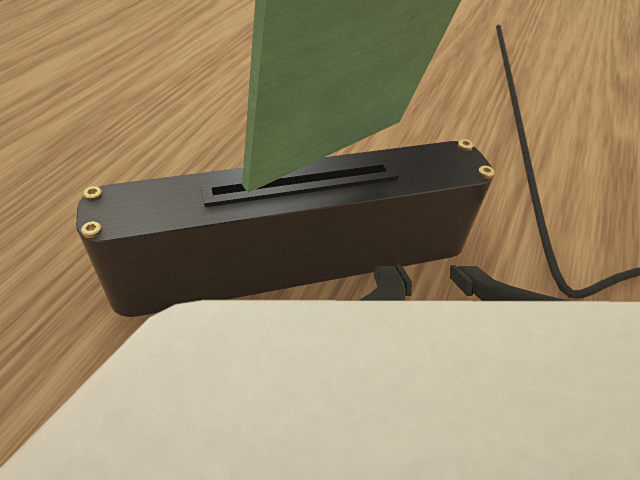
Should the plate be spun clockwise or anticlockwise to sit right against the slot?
clockwise
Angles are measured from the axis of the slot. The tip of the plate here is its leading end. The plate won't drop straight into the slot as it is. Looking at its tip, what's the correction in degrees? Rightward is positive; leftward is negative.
+7.4°
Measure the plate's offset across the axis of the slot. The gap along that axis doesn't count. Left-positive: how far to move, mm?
8.3 mm
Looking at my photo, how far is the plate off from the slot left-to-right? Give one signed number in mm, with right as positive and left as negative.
+8.3 mm
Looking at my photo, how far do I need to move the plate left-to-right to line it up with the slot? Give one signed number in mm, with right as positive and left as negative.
-8.3 mm
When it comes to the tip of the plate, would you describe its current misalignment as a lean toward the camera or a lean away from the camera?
Away
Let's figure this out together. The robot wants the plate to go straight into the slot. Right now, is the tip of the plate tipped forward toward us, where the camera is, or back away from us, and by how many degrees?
Back away from us, 16.3 degrees.
